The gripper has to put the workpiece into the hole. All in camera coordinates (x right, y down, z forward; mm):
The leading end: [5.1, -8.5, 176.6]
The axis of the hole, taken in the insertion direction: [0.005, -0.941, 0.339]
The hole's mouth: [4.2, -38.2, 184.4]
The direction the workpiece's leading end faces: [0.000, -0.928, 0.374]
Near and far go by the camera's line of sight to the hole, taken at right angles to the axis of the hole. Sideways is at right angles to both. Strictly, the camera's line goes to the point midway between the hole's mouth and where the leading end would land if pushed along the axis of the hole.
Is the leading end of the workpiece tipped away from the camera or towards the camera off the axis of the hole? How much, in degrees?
Away, 2°

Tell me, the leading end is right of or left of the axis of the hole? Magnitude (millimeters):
Right, 1 mm

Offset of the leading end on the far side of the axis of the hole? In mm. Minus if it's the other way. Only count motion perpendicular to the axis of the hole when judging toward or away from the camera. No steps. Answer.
3
